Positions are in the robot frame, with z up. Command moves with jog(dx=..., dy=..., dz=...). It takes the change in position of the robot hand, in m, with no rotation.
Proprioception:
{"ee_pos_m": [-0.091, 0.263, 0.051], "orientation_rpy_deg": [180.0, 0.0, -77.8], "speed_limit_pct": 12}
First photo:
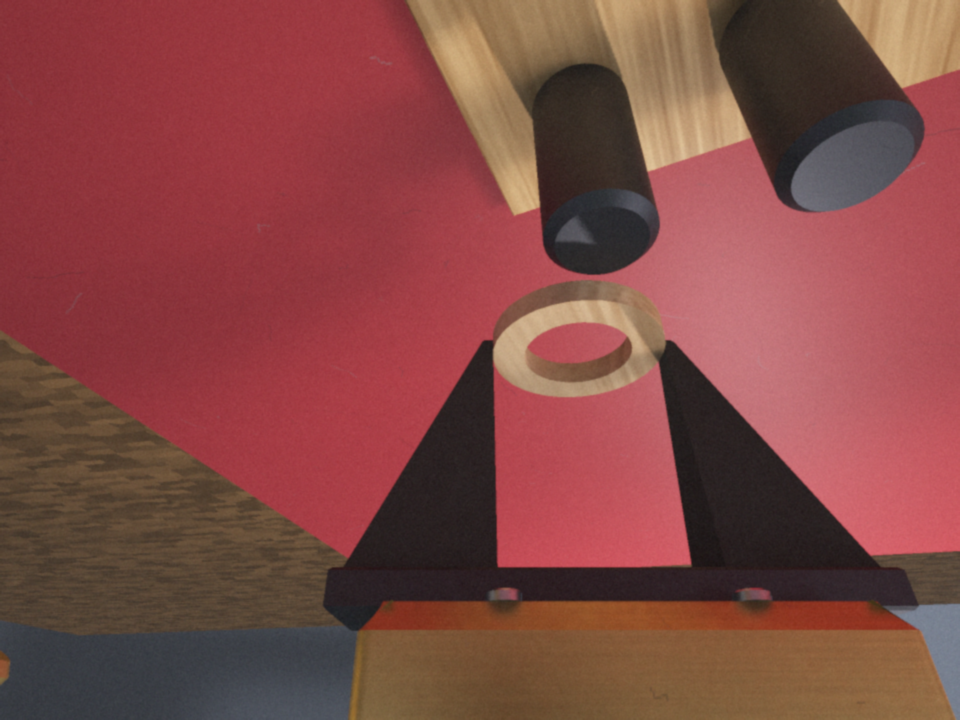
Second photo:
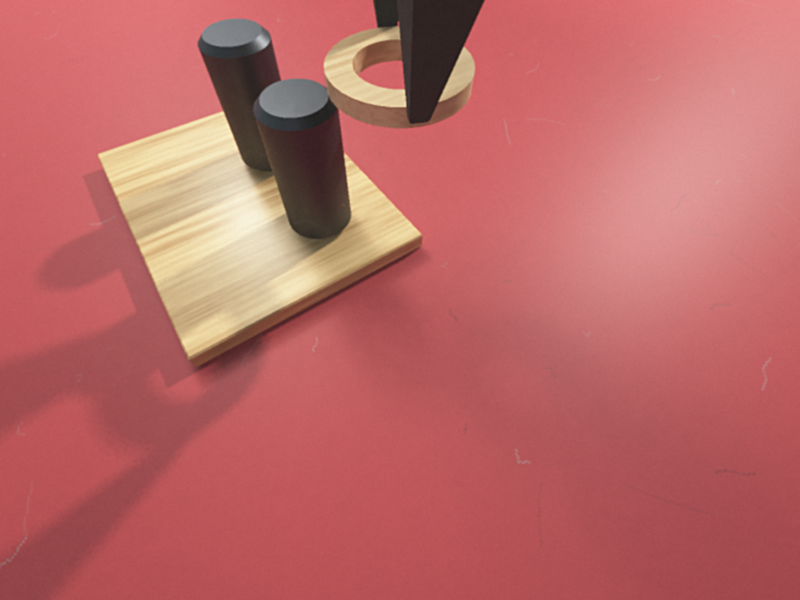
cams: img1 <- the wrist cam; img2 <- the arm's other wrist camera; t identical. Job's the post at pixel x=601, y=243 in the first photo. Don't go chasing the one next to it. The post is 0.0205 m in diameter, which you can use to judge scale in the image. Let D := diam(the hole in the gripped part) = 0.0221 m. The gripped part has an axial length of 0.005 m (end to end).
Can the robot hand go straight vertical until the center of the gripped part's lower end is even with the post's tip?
jog(dx=0.000, dy=0.000, dz=-0.001)
